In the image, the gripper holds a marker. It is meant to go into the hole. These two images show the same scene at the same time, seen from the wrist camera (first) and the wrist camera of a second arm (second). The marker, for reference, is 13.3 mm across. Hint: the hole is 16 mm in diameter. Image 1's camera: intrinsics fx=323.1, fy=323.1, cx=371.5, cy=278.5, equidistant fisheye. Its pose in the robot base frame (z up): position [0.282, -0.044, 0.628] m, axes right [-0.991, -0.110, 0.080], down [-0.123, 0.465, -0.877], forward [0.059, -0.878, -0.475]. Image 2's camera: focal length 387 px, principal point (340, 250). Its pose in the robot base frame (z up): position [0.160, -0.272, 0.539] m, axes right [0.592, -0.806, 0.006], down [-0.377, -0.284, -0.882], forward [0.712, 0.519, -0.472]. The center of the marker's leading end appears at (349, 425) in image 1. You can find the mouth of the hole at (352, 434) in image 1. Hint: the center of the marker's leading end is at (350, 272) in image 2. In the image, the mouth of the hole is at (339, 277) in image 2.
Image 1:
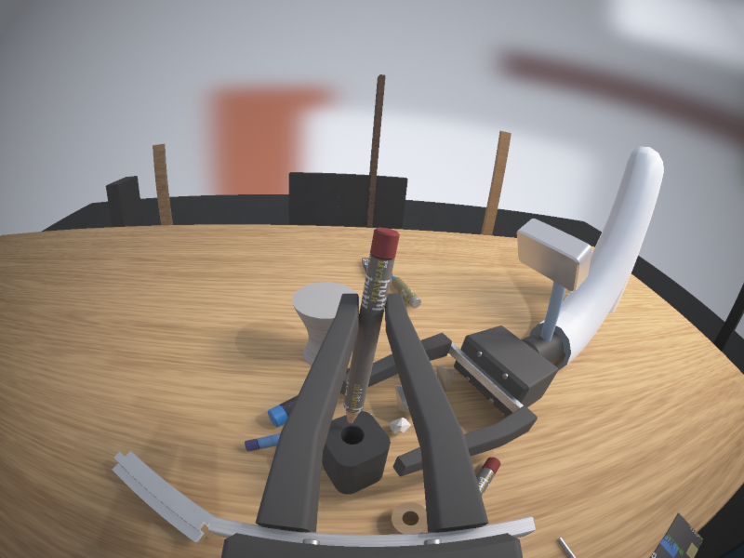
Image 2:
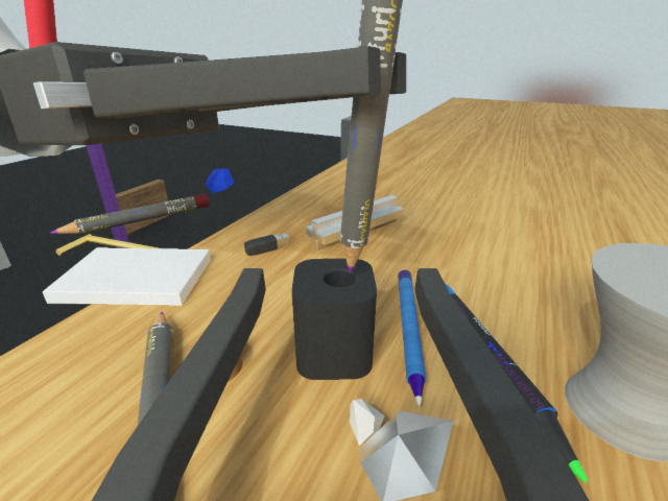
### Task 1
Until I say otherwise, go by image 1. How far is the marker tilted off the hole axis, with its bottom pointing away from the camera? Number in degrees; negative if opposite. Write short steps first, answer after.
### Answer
If it were straight, the marker would be seen about 35° from end-on
It's seen about 43° from end-on
Its tail end leans 43 - 35 = 8° farther from the camera, so its bottom points closer to the camera
Answer: -8
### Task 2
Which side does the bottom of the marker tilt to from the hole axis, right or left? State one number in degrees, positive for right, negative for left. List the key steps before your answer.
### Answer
Bottom at (349, 425)
50 mm back along its center line: (360, 371)
If it were straight, that would be at (352, 377)
The difference has a component of 7.6 px right
At about 1.66 px/mm, that's 7.6 / 1.66 = 4.6 mm
Its tail end leans asin(4.6 / 50) = 5° that way, so its bottom points left
Answer: -5
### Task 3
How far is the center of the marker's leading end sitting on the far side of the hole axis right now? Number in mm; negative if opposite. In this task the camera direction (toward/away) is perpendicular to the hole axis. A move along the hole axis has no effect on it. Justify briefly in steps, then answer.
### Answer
Image 1: bottom at (349, 425), hole at (352, 434)
Image 2: bottom at (350, 272), hole at (339, 277)
Let g be the gap along the axis, d the offset away from image 1's camera, and s the offset to the right in image 1
s ≈ -2.1 mm
In image 1 it looks 6.2 mm out along the axis: 0.56 g + 0.83 d + 0.01 s = 6.2
In image 2 it looks 2.8 mm out along the axis: 0.85 g - 0.27 d - 0.46 s = 2.8
Solving: g = 3.7 mm, d = 5.0 mm
Answer: +5.0
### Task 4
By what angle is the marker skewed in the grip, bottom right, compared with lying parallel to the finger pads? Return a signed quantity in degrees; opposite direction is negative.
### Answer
-10
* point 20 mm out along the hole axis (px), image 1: (353, 418)
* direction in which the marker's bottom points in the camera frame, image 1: [-0.17, 0.92, 0.35]
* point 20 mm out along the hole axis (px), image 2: (339, 242)
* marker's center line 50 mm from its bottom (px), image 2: (361, 181)
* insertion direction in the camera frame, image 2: [-0.01, 0.88, 0.47]
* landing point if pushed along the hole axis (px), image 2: (350, 278)
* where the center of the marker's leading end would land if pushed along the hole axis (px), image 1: (349, 428)
